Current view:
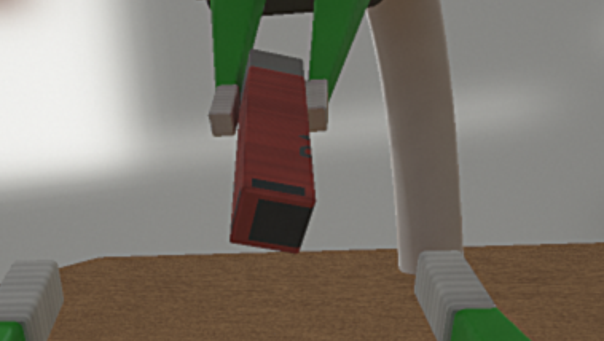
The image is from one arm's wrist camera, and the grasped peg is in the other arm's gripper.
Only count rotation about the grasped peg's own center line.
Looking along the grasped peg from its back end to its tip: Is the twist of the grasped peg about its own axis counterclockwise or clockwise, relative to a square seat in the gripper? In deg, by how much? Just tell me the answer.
19° counterclockwise

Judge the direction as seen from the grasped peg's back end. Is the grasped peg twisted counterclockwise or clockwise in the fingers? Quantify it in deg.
19° counterclockwise
